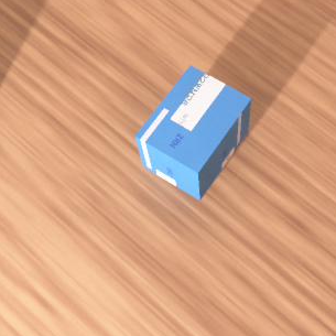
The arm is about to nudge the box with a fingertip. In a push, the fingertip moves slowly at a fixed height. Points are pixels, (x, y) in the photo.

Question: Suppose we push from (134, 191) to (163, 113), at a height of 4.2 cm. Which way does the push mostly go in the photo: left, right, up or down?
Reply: up

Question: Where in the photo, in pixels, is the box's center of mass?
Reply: (195, 133)

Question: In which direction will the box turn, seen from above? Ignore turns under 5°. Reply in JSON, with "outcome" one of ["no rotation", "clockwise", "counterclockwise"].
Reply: {"outcome": "clockwise"}
